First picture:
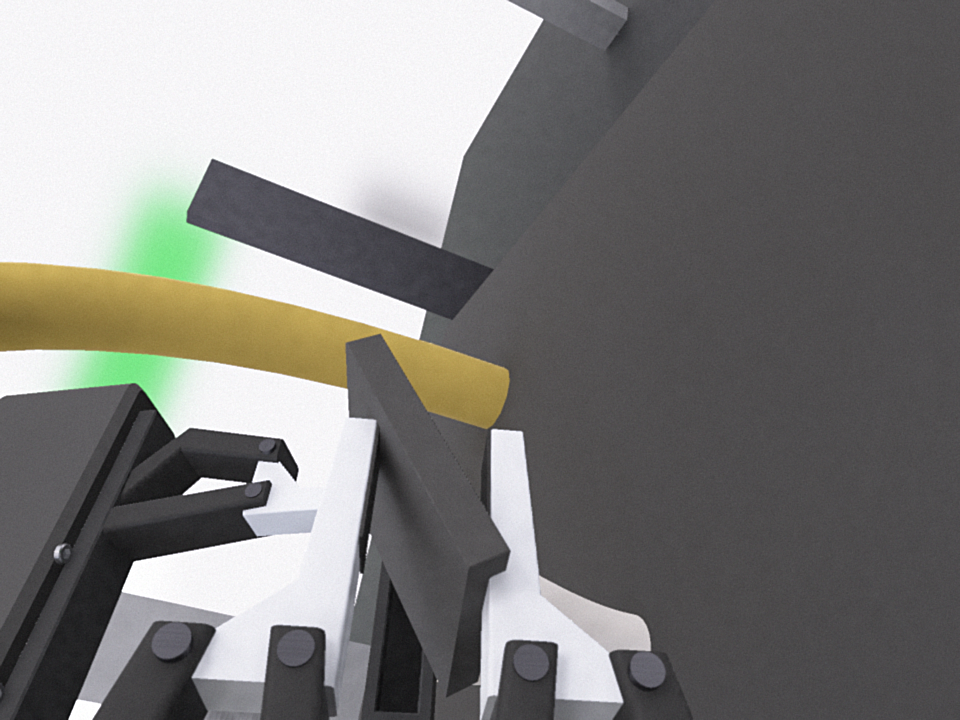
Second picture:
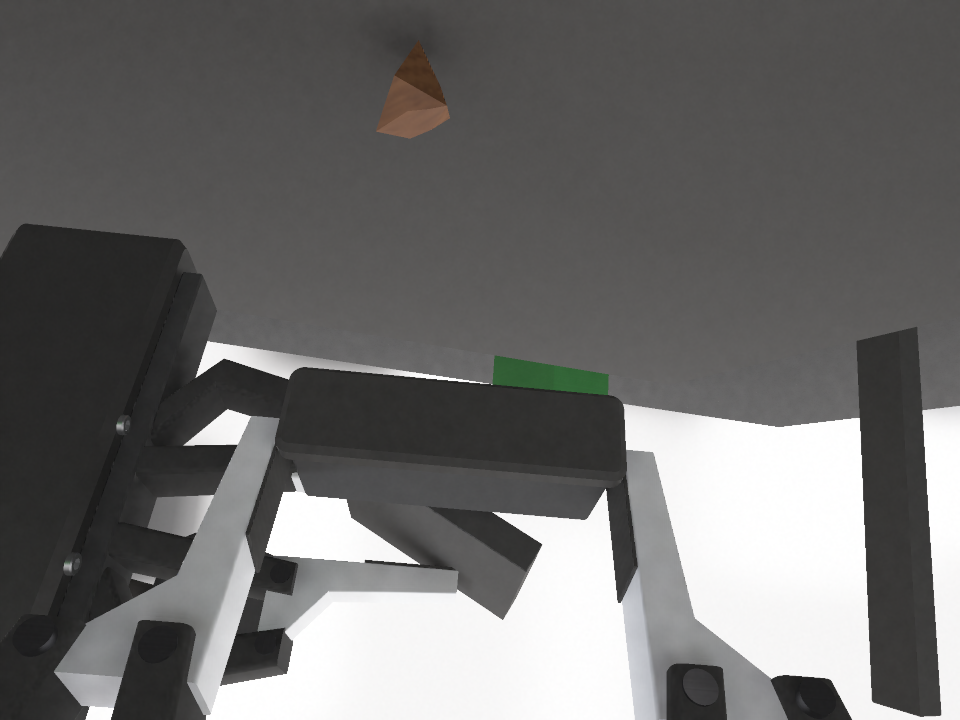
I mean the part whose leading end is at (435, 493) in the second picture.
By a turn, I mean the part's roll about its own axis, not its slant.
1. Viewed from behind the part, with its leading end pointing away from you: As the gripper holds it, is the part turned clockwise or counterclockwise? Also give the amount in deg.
Counterclockwise, 29 deg

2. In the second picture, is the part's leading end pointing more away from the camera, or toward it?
Toward

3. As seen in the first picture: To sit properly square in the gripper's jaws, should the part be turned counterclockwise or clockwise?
Clockwise

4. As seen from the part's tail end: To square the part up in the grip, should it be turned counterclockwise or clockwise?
Clockwise

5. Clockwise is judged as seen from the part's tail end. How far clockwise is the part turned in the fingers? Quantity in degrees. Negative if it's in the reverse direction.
-29
